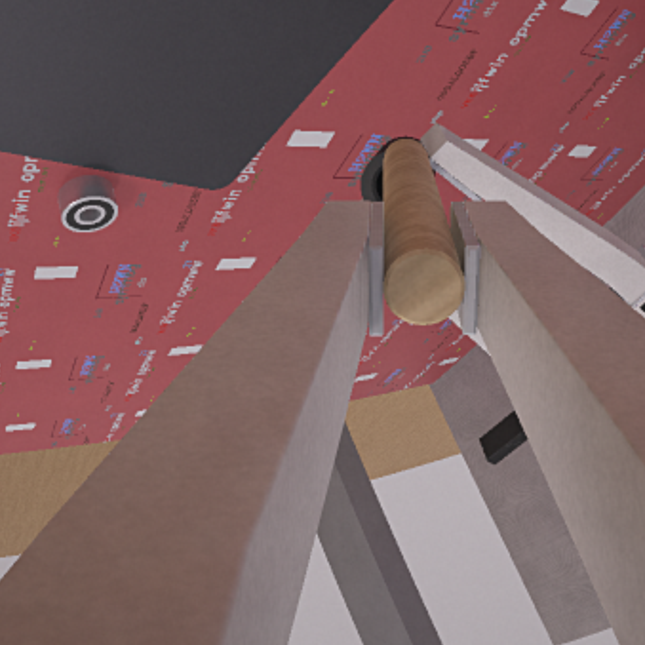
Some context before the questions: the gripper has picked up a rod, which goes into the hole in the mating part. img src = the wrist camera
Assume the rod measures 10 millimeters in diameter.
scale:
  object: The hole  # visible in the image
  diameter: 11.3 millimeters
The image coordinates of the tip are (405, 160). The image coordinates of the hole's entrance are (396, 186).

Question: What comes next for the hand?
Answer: Tilt the rod's back end 5° left and 4° up in the image, pivoting on its tip. Move the rod 4 mm left and 10 mm down in the image. Then guide it straight in.
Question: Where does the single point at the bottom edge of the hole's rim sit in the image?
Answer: (396, 207)
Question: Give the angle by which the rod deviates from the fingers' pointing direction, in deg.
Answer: 0
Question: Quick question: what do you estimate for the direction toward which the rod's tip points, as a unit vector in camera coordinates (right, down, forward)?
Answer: [0.03, -0.22, 0.98]
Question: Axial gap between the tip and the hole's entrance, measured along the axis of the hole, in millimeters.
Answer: Unclear when looking along the axis: about 9 to 29 mm. A side view would settle it.
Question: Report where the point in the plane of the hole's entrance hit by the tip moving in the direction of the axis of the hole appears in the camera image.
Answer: (411, 147)
